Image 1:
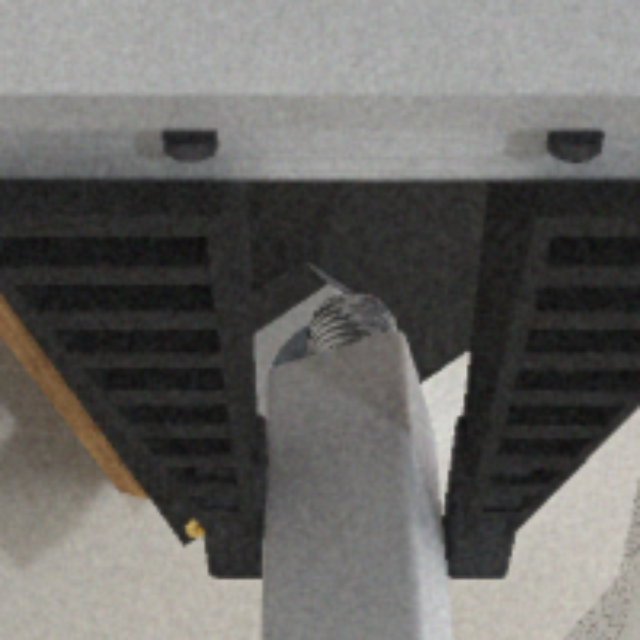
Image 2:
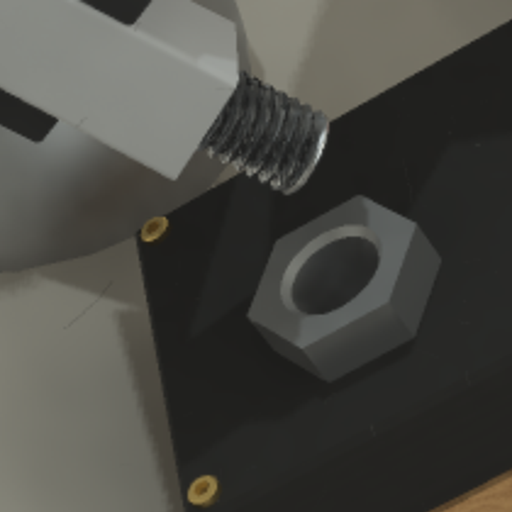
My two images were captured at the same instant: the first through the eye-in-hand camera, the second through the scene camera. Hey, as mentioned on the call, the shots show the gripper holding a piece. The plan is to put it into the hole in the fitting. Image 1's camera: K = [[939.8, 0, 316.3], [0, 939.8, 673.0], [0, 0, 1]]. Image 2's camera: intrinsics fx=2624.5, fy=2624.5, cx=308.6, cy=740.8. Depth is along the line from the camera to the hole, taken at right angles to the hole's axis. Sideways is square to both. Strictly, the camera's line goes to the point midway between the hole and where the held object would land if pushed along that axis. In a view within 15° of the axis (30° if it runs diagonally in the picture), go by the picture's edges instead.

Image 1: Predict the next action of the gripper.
Tilt the piece's back end 24° toward the top of the picture and 19° to the far side, pivoting on its tip. Move the piece 9.6 mm toward the bottom of the picture and 12.0 mm to the far side. Then slide it straight in.
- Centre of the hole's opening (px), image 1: (314, 370)
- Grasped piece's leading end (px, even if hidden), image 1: (351, 332)
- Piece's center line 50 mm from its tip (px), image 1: (357, 534)
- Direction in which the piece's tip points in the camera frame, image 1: [0.01, -0.79, 0.61]
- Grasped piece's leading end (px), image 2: (307, 155)
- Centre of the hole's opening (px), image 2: (330, 270)
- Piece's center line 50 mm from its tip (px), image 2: (54, 23)
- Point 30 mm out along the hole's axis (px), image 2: (245, 156)
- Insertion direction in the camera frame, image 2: [0.48, 0.51, 0.71]
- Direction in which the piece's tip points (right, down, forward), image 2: [0.85, 0.36, 0.39]
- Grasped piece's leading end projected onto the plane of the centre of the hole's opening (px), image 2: (343, 205)
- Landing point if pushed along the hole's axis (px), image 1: (314, 296)
